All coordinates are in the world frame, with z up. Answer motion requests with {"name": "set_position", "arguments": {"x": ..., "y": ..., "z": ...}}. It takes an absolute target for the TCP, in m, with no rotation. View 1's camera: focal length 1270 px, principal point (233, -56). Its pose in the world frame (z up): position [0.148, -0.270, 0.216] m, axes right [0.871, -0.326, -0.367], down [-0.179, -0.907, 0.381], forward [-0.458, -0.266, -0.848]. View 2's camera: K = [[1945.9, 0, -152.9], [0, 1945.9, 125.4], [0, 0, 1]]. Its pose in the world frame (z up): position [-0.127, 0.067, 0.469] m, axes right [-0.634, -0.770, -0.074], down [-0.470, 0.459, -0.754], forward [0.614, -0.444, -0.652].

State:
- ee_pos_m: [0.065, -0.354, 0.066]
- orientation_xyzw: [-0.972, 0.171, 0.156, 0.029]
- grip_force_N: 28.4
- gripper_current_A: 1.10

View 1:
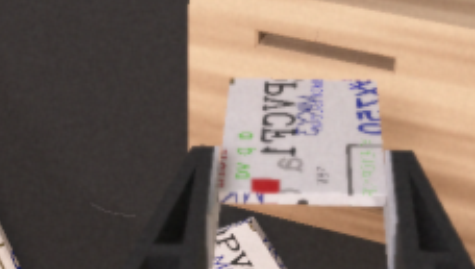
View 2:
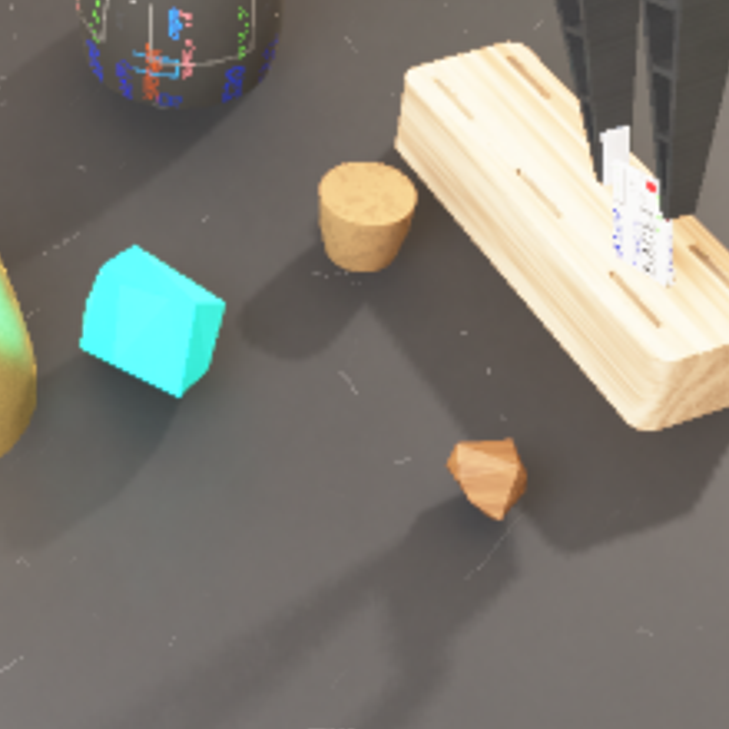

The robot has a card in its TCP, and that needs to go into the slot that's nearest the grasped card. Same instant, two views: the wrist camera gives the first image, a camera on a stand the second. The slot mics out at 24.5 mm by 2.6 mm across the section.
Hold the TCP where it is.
{"name": "set_position", "arguments": {"x": 0.065, "y": -0.354, "z": 0.066}}
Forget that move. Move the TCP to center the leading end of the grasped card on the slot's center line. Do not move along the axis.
{"name": "set_position", "arguments": {"x": 0.065, "y": -0.354, "z": 0.066}}
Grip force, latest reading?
28.4 N
